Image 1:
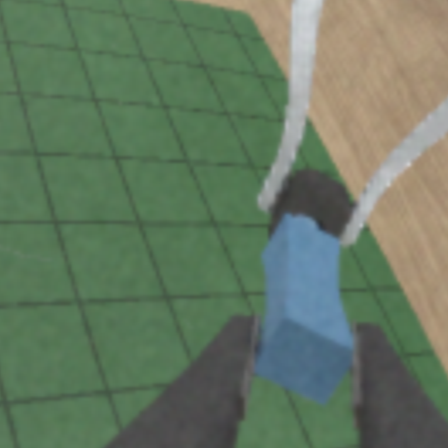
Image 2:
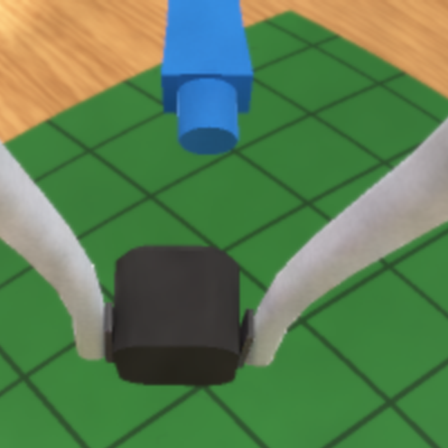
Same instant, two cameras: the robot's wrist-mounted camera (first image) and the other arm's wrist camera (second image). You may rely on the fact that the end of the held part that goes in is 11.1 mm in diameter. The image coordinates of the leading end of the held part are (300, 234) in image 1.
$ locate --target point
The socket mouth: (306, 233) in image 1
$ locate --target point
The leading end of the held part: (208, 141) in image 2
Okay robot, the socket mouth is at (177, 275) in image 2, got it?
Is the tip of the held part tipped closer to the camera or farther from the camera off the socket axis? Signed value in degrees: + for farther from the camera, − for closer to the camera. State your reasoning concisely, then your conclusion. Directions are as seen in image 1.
Tip at (300, 234)
50 mm back along its center line: (303, 310)
If it were straight, that would be at (297, 310)
The difference has a component of 0.1 px farther from the camera
At about 4.05 px/mm, that's 0.1 / 4.05 = 0.0 mm
Its tail end leans asin(0.0 / 50) = 0° that way
So: 0
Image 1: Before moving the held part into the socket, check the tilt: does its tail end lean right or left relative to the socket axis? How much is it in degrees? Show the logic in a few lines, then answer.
Tip at (300, 234)
50 mm back along its center line: (303, 310)
If it were straight, that would be at (297, 310)
The difference has a component of 5.5 px right
At about 4.48 px/mm, that's 5.5 / 4.48 = 1.2 mm
Its tail end leans asin(1.2 / 50) = 1° that way, so its tip points left
So: right, 1 degree
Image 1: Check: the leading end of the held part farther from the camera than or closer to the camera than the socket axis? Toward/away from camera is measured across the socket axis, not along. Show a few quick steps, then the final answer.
Image 1: tip at (300, 234), socket at (306, 233)
Image 2: tip at (208, 141), socket at (177, 275)
Let g be the gap along the axis, d the offset away from image 1's camera, and s the offset to the right in image 1
s ≈ -1.7 mm
In image 1 it looks 0.1 mm out along the axis: 0.34 g + 0.94 d + 0.01 s = 0.1
In image 2 it looks 26.2 mm out along the axis: 0.93 g - 0.34 d + 0.16 s = 26.2
Solving: g = 25.2 mm, d = -9.0 mm
So: closer
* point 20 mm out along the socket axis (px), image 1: (305, 256)
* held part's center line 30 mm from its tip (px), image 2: (203, 22)
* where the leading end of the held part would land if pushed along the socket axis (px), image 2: (208, 261)
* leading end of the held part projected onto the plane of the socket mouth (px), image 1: (301, 206)
